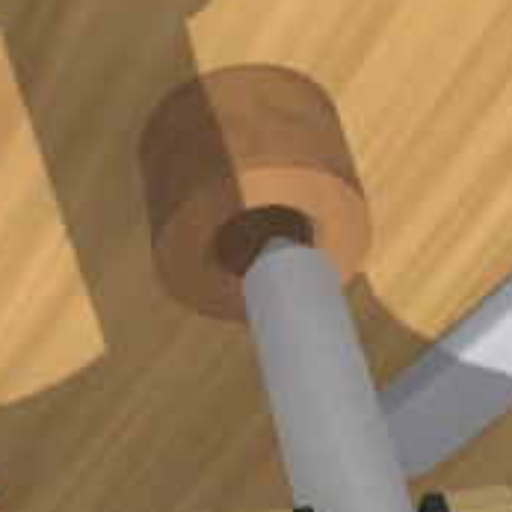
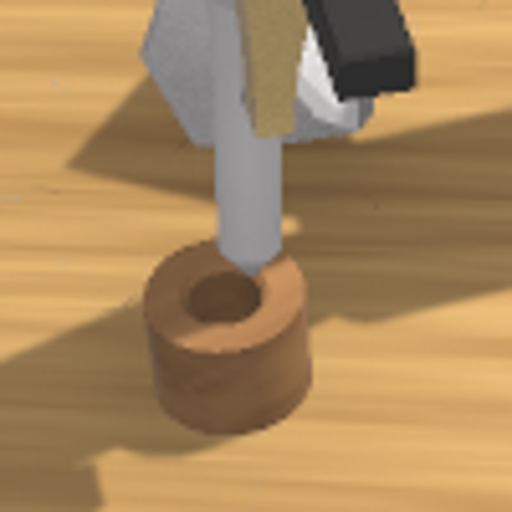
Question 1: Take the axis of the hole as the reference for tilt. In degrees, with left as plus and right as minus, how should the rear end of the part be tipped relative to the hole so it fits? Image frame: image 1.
+2°

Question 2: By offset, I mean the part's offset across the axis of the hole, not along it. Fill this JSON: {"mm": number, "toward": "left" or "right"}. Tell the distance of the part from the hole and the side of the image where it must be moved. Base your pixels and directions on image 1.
{"mm": 1.3, "toward": "left"}

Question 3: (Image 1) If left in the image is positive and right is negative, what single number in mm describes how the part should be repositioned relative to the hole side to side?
+1.3 mm

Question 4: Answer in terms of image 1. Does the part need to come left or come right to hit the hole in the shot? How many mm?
Left, 1.3 mm

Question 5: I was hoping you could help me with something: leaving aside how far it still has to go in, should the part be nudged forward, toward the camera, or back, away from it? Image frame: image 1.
back

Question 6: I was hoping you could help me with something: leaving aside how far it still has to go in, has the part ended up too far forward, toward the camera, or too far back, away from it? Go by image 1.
forward

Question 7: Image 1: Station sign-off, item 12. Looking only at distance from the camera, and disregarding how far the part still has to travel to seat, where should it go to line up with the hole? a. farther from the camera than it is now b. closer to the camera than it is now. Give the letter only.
a

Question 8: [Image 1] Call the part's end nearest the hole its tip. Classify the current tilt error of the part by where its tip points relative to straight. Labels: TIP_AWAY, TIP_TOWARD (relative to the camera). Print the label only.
TIP_AWAY

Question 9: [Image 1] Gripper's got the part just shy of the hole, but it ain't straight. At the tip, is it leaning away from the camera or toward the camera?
Away
